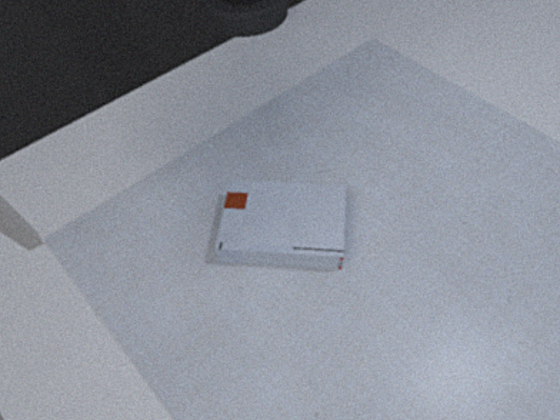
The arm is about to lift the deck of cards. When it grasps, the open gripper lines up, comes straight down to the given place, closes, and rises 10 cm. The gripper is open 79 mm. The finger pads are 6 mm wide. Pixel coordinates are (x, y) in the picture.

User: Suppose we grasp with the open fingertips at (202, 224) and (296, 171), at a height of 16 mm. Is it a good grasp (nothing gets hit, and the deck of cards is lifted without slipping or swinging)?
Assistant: No
